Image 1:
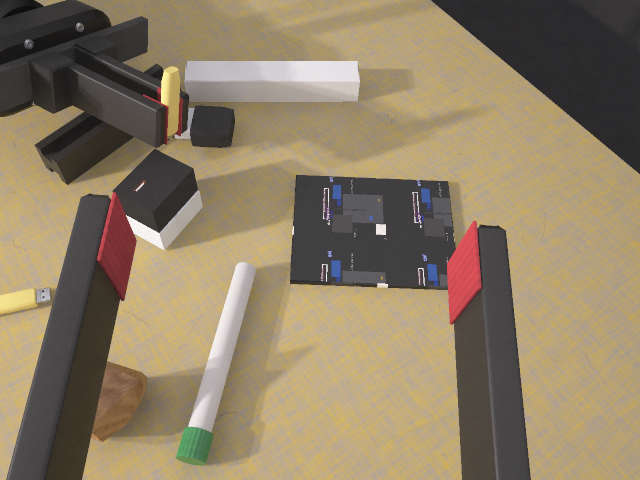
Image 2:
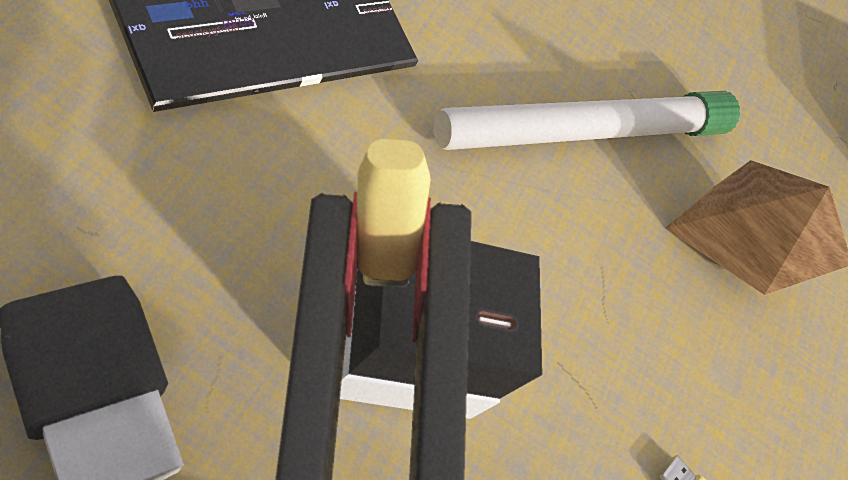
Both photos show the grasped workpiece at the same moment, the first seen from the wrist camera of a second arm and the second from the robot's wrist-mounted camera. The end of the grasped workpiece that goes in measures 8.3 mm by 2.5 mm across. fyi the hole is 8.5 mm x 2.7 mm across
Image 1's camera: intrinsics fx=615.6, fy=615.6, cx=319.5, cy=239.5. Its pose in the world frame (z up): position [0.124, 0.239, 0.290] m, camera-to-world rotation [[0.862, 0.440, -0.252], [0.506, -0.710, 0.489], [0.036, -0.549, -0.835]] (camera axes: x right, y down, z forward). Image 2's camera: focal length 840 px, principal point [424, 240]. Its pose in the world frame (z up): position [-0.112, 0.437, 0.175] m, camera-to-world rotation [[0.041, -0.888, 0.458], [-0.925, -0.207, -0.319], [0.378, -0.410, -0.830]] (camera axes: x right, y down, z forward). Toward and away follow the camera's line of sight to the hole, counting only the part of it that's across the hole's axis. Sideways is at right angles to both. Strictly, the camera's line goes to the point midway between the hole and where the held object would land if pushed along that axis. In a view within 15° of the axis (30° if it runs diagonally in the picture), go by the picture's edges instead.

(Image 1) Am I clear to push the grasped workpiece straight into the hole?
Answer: Not yet. Swing the grasped workpiece's rear end 14° to the left and 12° toward the viewer, pivoting on its tip. Move the grasped workpiece 20.4 mm to the left and 16.8 mm toward the viewer. Then slide it straight in.
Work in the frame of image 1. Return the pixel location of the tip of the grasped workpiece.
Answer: [168, 142]
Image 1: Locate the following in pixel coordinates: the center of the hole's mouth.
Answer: [139, 185]
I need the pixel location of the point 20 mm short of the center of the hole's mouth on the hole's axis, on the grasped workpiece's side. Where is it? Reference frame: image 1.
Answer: [131, 160]
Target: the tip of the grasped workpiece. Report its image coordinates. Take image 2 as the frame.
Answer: [385, 280]
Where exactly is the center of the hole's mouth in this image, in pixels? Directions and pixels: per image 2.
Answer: [497, 320]
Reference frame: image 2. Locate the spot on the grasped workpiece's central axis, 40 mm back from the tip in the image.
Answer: [395, 161]
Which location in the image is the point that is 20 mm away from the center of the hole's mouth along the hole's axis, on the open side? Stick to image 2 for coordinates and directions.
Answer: [547, 283]
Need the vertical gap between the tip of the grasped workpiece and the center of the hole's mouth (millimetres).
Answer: 8.1 mm
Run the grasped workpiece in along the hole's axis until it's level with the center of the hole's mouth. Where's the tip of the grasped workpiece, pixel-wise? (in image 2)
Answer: [371, 296]
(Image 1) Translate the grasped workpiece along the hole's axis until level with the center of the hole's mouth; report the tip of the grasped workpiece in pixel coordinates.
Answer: [171, 153]
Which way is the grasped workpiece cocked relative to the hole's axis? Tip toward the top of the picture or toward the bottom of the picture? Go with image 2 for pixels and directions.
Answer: Down
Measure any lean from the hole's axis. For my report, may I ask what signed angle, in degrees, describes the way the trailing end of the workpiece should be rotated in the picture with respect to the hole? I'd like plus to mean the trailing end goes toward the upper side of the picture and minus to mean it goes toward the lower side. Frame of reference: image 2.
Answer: -13°
